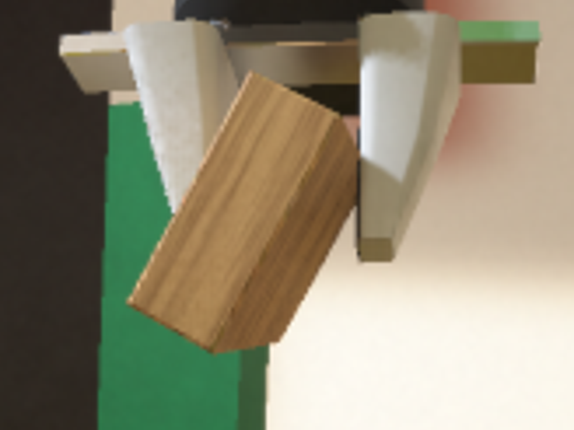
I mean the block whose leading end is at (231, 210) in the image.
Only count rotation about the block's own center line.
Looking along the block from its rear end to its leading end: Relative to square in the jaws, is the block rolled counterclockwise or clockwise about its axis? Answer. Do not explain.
counterclockwise
